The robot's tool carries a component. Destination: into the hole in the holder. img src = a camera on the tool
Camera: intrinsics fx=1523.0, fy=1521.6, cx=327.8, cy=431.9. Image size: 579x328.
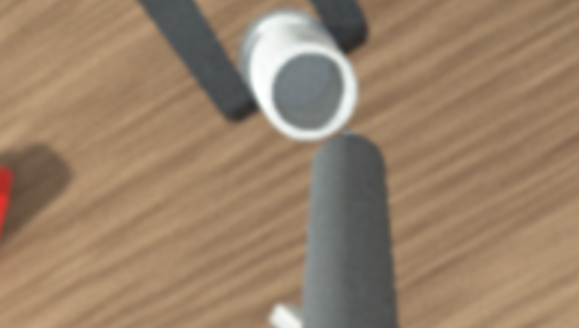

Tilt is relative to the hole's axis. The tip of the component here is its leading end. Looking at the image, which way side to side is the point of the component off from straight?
Right
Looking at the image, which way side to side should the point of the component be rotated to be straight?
Left
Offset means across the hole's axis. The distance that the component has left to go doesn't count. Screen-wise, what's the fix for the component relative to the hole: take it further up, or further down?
Take it further up on the screen.
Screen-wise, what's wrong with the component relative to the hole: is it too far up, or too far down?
It's too far down on the screen.
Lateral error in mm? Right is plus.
4 mm
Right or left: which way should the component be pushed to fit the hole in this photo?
It should be pushed to the left.
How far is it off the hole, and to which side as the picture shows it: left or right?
4 mm to the right
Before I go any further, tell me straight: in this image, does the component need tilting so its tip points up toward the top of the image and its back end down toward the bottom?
No
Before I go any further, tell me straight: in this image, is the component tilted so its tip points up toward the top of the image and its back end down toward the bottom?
Yes
